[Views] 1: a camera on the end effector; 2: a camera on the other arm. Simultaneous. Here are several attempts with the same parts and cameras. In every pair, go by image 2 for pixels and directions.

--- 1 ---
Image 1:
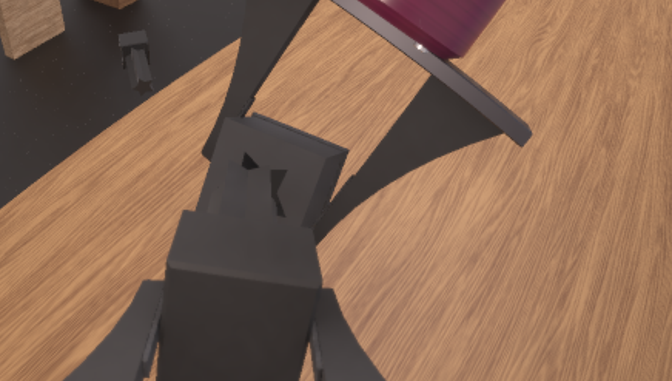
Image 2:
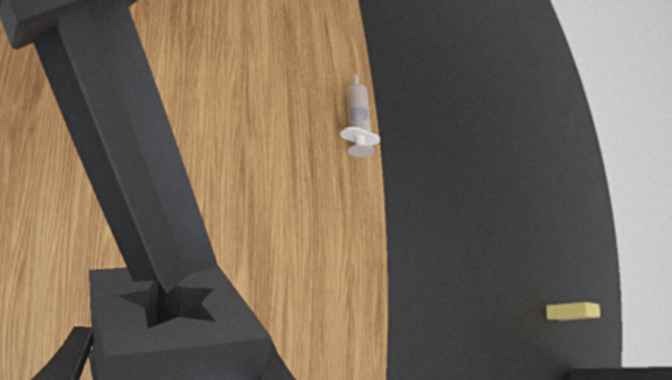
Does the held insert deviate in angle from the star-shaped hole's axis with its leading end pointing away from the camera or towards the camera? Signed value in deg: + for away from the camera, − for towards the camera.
2

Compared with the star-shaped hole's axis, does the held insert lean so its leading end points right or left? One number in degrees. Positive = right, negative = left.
23

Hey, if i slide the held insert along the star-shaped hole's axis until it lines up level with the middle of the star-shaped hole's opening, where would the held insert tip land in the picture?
[174, 305]

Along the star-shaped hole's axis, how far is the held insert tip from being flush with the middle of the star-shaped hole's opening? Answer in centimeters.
1.1 cm

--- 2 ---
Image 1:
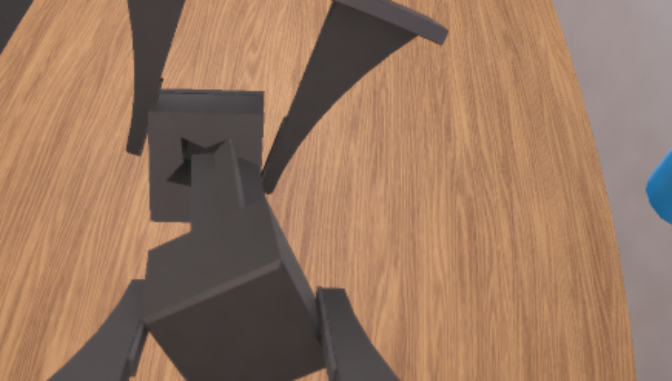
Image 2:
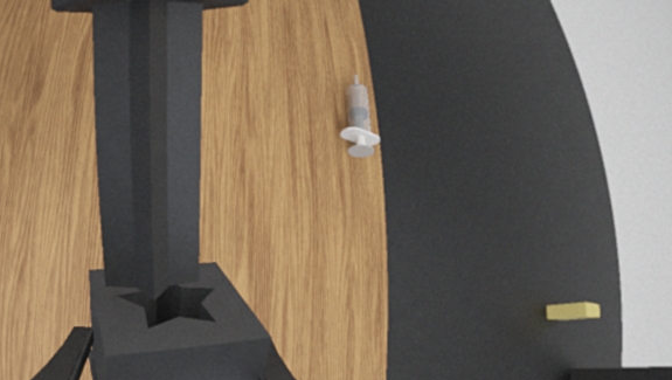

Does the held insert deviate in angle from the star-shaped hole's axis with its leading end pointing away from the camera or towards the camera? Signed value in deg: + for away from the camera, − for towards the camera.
-2

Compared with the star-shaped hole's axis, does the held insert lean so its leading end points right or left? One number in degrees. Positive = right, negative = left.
4

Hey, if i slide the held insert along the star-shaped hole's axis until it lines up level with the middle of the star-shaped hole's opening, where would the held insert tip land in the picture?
[150, 310]

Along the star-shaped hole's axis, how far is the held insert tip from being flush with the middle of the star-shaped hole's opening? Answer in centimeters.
0.9 cm

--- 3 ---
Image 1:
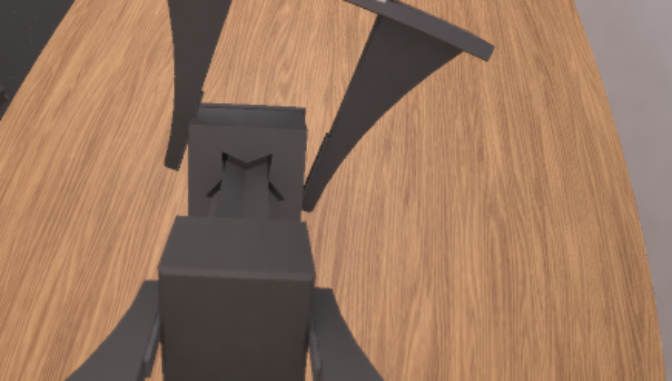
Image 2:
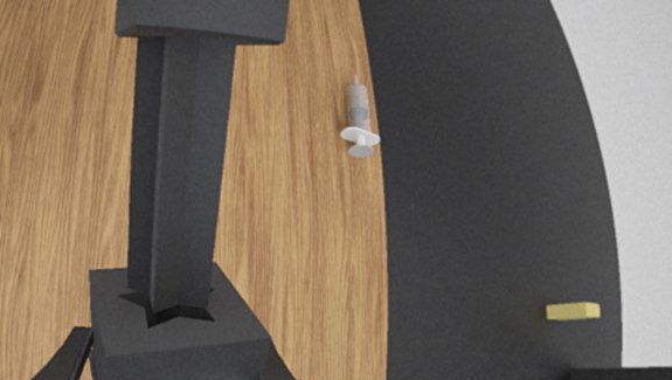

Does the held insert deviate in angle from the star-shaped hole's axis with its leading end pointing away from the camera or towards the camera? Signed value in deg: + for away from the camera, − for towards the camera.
0

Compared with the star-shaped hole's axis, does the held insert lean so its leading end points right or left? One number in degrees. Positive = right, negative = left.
0

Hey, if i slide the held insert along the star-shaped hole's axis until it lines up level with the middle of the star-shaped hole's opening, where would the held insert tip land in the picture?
[170, 300]

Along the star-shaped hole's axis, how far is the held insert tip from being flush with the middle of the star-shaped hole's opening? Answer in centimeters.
0.3 cm

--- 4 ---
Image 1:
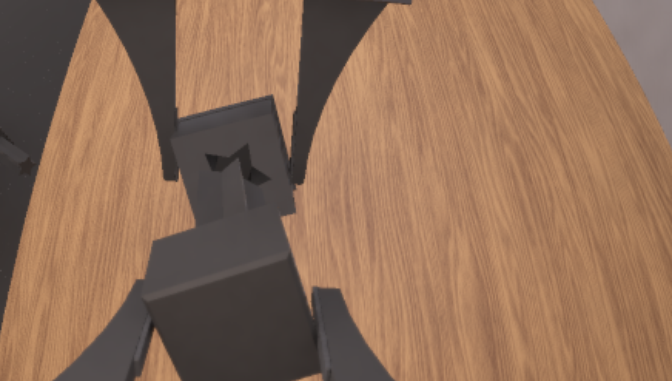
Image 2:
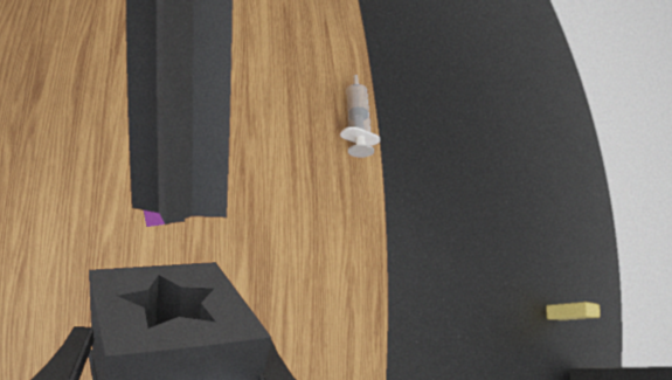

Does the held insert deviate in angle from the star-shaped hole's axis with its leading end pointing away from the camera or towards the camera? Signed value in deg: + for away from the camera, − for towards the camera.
0

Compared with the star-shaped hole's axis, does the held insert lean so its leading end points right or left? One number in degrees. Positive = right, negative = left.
4

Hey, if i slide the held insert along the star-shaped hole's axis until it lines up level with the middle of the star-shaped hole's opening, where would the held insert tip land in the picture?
[174, 309]

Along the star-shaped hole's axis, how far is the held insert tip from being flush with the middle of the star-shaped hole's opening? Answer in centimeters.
2.7 cm
